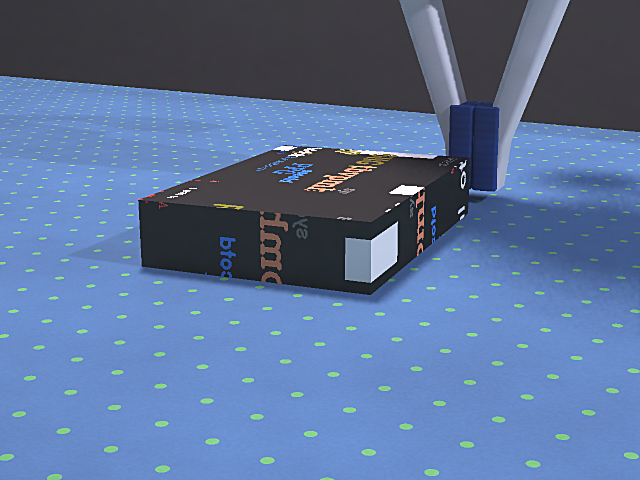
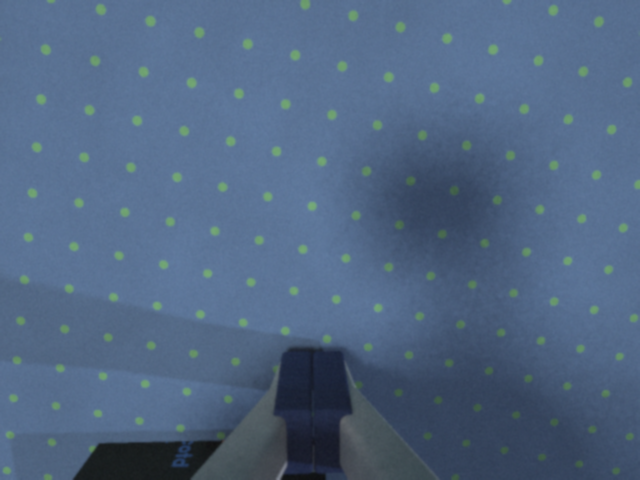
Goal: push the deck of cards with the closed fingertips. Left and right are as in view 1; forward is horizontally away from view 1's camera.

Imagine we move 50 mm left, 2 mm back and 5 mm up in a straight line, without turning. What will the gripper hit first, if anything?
The deck of cards
